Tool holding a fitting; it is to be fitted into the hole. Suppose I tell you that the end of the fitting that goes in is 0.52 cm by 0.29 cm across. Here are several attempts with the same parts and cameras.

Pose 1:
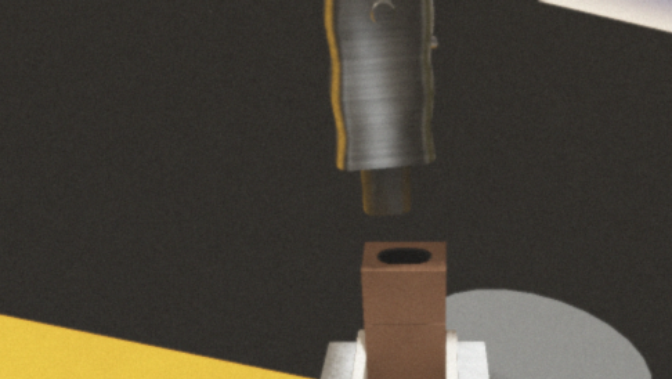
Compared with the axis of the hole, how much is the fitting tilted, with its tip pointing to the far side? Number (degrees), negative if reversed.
+5
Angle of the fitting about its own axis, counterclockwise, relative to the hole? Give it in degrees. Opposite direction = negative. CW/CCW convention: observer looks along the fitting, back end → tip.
+10

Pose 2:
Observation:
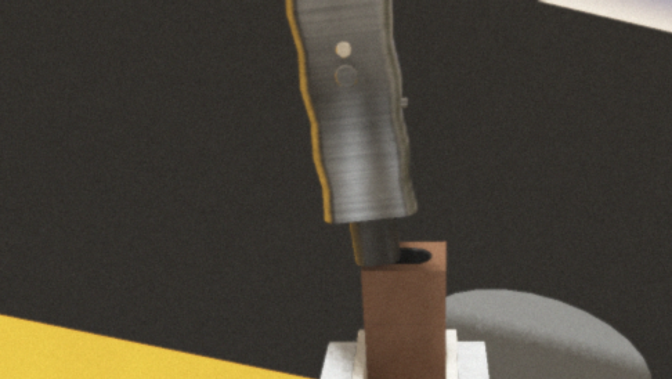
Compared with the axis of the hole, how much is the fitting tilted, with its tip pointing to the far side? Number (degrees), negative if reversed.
0
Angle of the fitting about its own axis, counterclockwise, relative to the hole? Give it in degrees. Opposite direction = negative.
+1

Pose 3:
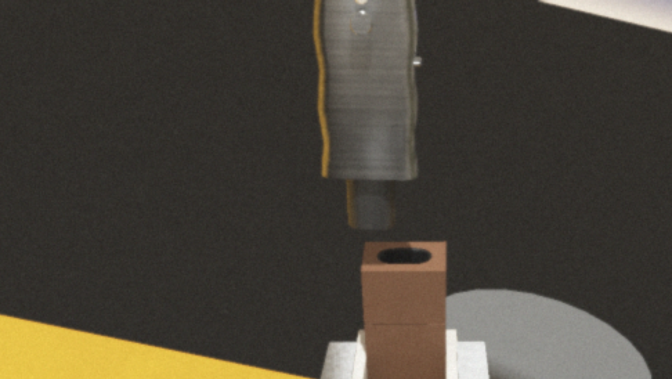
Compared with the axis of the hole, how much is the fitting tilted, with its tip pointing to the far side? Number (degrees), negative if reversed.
-2
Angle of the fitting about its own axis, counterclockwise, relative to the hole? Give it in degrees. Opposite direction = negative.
-3

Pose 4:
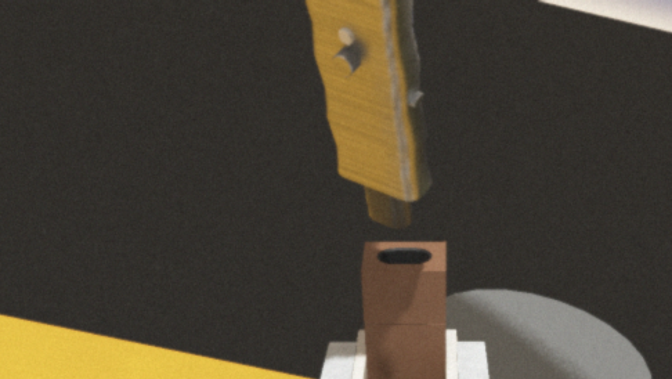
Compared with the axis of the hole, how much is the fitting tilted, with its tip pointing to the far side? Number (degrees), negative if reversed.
+20
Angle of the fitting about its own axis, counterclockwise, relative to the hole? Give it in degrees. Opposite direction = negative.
-32

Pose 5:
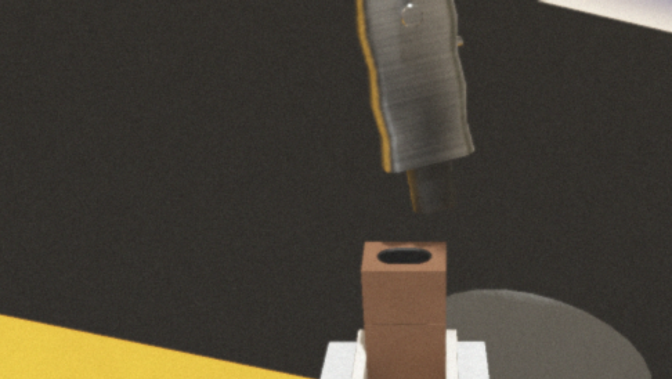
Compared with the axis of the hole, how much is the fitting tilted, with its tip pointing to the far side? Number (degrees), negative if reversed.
0
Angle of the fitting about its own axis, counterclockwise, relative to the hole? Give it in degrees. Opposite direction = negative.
+15

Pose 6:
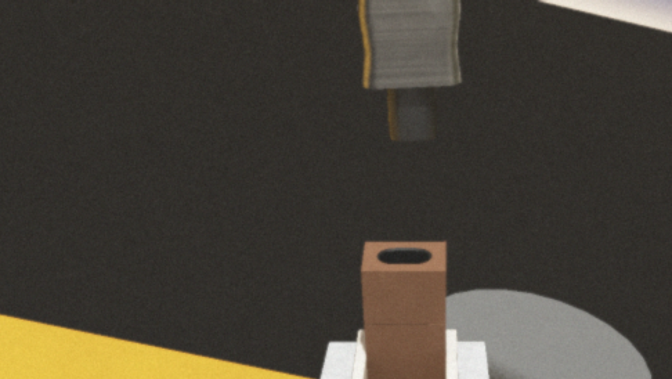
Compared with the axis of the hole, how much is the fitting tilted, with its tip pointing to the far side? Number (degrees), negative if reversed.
0
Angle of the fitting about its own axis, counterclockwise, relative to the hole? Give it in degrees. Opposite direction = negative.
+5

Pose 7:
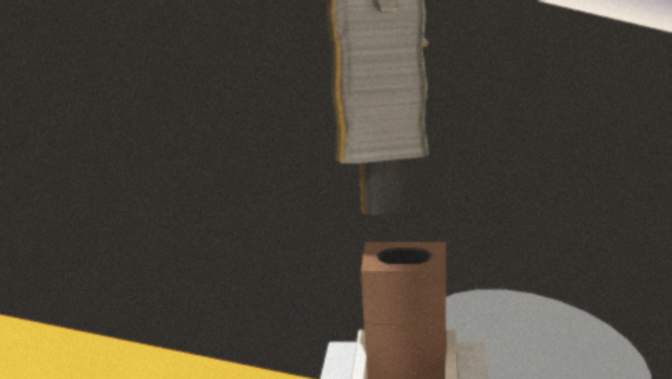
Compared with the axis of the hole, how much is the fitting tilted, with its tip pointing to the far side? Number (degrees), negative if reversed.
-12
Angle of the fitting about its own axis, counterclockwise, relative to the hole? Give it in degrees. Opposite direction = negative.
+24
